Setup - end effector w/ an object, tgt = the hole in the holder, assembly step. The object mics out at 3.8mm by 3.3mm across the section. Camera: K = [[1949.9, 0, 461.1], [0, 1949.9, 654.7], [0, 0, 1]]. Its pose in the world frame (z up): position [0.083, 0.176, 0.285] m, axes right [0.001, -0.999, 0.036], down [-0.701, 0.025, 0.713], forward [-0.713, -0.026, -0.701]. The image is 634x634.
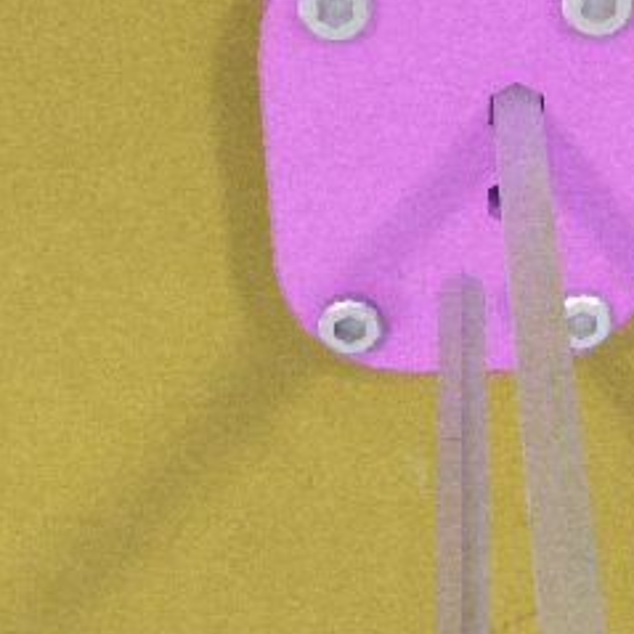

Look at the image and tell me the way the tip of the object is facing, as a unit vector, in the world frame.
[0.00, -0.04, -1.00]

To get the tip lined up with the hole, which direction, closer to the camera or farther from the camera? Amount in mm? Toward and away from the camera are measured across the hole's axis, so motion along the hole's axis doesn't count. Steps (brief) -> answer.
Tip at [461, 290], hole at [513, 201]
Gap along the axis ≈ 7.6 mm
Pushed straight in, it lands at [457, 230]
Its miss has a component of 24.1 px farther from the camera
Scale that way ≈ 11.74 px/mm
Offset = 24.1 / 11.74 = 2.1 mm
=> Closer, 2.1 mm

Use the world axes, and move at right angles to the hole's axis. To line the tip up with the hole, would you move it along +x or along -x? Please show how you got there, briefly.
Move right ≈ 4.3 mm, along [0.08, -1.00, 0.00]
Move farther from the camera ≈ -2.1 mm, along [-1.00, -0.08, 0.00]
x: 4.3 × 0.08 + -2.1 × -1.0 = 2.4 mm
=> +x

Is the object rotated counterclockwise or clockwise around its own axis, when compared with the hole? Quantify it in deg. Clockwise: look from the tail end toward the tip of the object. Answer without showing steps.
0°

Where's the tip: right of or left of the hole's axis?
Left

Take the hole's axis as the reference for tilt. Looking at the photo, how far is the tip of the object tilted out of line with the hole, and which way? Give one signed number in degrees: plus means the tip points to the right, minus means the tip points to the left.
2°

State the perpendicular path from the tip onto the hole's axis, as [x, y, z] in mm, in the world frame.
[2.4, -4.1, 0.0]

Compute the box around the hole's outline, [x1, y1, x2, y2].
[487, 177, 540, 226]

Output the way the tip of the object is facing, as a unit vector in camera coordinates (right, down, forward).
[0.00, -0.72, 0.70]
